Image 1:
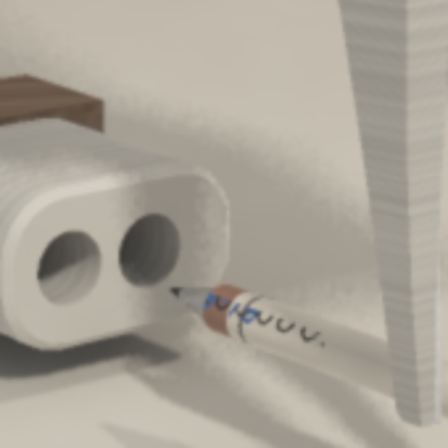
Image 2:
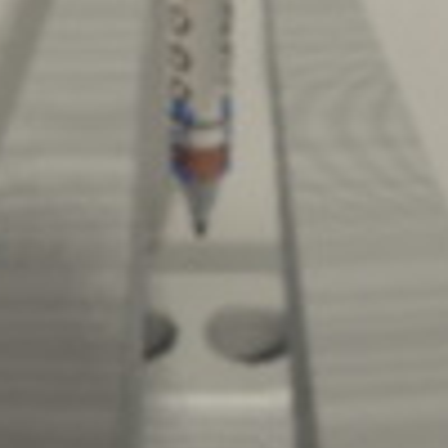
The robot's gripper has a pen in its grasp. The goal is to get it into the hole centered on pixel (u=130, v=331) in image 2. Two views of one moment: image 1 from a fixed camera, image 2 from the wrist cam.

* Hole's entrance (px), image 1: (149, 251)
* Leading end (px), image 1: (171, 289)
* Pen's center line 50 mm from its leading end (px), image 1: (392, 369)
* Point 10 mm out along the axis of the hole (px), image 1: (188, 265)
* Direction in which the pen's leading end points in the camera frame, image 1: [-0.64, -0.27, 0.72]
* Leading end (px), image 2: (200, 236)
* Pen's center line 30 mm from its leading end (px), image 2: (200, 46)
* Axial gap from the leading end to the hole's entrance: 17.2 mm
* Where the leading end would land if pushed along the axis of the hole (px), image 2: (198, 330)
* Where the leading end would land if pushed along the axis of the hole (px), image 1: (105, 263)
